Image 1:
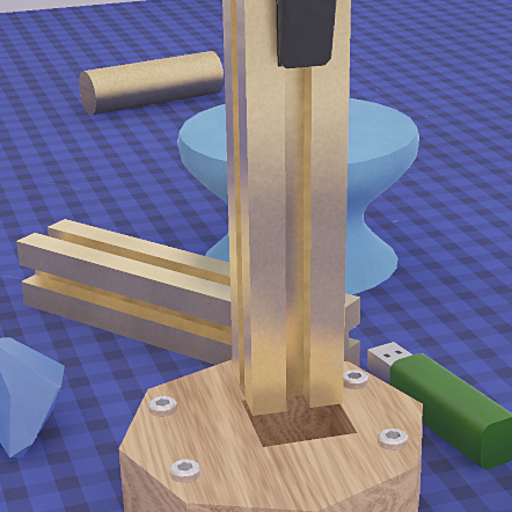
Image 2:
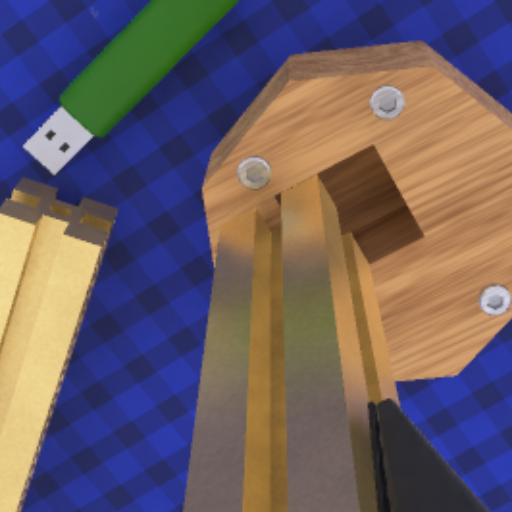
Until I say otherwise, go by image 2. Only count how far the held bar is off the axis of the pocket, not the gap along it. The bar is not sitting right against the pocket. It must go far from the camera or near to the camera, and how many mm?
Near to the camera, by 5 mm.

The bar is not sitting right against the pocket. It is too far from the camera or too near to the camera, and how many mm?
Too far from the camera, by 5 mm.

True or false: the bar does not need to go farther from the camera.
True

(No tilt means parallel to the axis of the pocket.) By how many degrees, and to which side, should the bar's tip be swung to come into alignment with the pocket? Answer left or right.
2 degrees, right

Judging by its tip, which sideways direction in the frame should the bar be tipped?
Right

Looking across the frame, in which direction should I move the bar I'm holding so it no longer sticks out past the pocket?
To the right.

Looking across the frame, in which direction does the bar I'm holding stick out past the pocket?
To the left.

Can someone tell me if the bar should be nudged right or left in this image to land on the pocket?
It should be nudged right.
